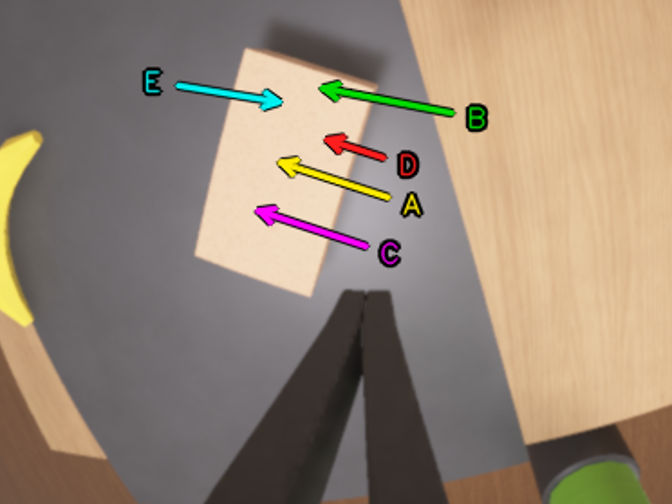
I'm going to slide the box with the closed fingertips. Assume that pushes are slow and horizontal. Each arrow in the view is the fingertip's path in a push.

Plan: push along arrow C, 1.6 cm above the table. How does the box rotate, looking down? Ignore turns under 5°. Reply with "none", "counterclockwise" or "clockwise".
clockwise

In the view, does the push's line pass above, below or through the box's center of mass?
Below it

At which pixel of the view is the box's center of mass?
(285, 170)

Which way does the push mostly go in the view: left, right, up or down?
left

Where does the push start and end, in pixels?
From (365, 246) to (259, 210)
